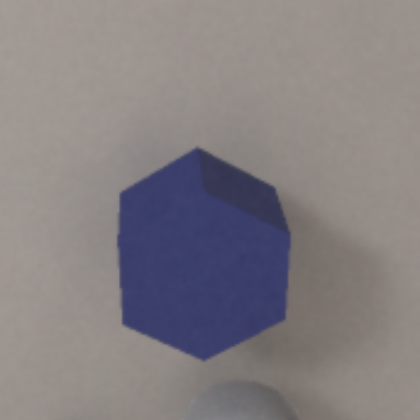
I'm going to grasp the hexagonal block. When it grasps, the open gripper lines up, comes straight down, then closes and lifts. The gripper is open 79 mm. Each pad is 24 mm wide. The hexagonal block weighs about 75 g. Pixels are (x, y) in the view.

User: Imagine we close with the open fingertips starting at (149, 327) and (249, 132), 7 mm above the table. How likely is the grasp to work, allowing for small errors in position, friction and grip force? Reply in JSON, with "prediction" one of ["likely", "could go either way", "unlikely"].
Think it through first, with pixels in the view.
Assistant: Way in: clear.
The fingers overlap it by 29 mm from their tips.
Width at the pads: 53 mm
Once gripped, the pads press on it head-on.
Weight: about 75 g
Center of mass: (200, 254), 1 mm horizontally from the middle of where it's gripped
The pads can hold that.
Answer: {"prediction": "likely"}
